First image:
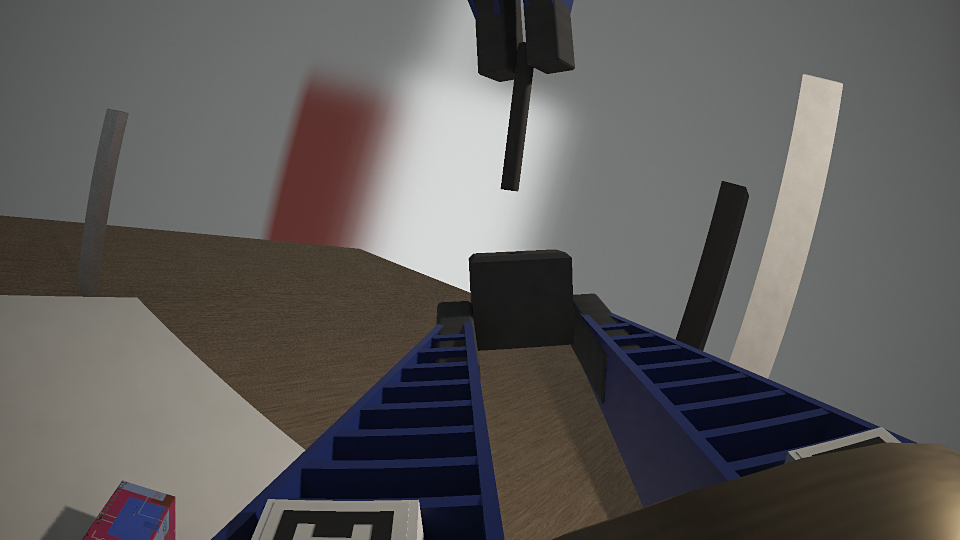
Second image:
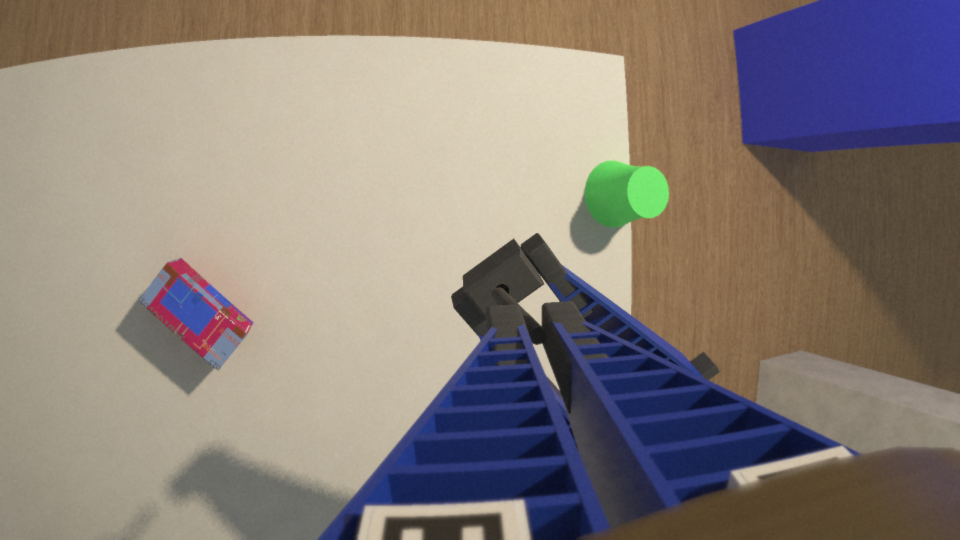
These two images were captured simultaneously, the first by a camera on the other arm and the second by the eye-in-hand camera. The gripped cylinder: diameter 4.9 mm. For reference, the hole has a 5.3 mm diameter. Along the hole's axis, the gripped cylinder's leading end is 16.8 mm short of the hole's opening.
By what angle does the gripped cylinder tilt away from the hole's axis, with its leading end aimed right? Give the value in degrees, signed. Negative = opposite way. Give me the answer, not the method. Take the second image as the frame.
-11
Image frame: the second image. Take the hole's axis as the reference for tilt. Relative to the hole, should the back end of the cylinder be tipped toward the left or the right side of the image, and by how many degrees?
Toward the left side, 11 degrees
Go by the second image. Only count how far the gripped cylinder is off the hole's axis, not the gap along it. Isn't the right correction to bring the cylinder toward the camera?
No
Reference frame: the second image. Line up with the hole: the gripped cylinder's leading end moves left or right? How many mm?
right, 2 mm
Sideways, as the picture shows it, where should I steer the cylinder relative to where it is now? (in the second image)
Further right
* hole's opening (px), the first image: (513, 253)
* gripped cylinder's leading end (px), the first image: (509, 190)
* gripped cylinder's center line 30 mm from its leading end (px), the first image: (522, 81)
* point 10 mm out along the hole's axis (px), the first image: (511, 215)
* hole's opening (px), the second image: (502, 291)
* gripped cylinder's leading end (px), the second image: (498, 294)
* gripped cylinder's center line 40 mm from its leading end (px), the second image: (537, 335)
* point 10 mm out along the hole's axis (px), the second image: (504, 299)
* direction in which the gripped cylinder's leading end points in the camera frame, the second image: [-0.22, -0.22, 0.95]
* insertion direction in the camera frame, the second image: [-0.04, -0.25, 0.97]
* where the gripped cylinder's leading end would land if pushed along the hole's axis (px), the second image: (495, 280)
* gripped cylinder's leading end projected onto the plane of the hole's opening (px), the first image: (512, 251)
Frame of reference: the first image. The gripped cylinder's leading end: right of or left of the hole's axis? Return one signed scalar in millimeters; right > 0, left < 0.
0
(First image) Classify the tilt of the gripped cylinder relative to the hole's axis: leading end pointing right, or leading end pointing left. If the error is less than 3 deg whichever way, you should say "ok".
left
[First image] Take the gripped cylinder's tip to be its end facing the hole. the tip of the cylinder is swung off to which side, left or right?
left
